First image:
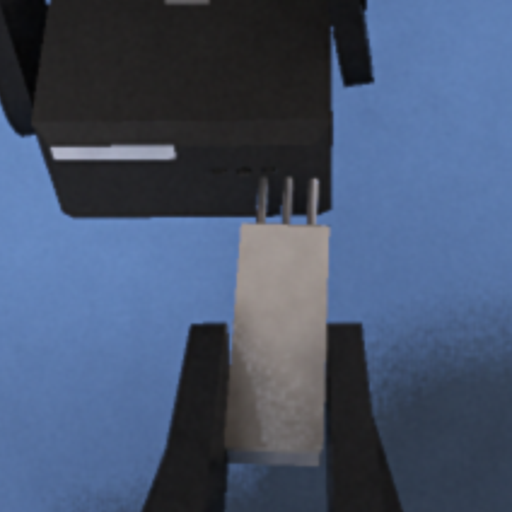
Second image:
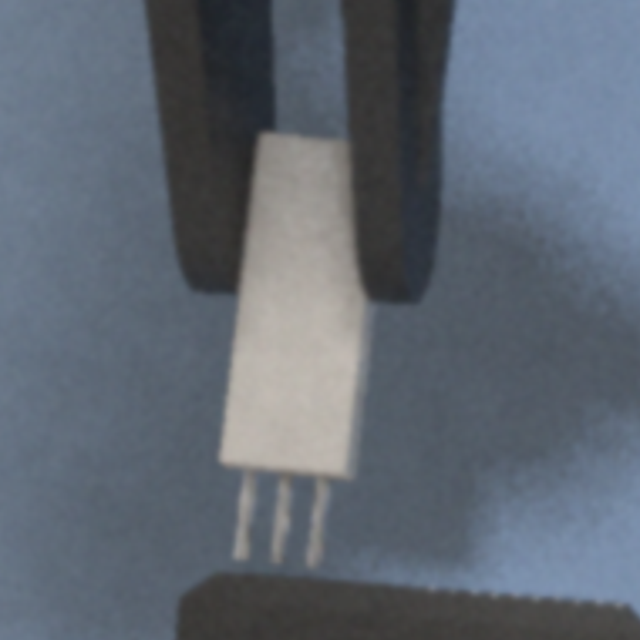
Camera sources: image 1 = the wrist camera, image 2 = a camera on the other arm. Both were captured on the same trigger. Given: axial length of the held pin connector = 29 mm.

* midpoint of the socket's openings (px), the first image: [244, 171]
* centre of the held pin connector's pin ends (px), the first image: [288, 180]
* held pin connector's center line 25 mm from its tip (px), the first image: [275, 414]
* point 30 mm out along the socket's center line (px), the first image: [234, 462]
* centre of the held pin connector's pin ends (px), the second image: [277, 562]
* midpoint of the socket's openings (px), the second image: [340, 580]
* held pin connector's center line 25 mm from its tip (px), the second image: [320, 200]
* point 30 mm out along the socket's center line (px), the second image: [378, 146]
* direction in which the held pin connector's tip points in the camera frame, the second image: [-0.11, 0.99, -0.10]
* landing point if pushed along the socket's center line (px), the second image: [276, 575]
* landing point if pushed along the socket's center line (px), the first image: [288, 172]
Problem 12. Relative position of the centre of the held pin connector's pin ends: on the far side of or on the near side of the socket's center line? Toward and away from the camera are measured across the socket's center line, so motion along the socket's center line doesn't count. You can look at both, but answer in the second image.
far side
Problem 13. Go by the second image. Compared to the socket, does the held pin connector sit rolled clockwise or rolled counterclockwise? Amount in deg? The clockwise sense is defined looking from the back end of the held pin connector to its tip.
clockwise, 1 degree
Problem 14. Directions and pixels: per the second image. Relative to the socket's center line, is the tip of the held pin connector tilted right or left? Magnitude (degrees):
left, 2 degrees
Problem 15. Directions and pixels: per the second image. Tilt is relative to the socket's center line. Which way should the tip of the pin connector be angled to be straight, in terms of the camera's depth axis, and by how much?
Toward the camera, 3°
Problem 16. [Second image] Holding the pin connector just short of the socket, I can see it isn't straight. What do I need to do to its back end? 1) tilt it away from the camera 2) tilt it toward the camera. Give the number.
1
